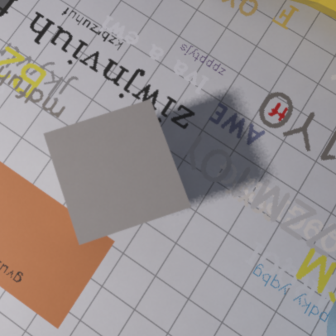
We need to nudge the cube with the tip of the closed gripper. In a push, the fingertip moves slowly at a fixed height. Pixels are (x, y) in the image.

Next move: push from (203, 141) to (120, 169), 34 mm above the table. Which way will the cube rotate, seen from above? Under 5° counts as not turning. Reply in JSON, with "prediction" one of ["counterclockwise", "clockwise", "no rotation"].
{"prediction": "no rotation"}
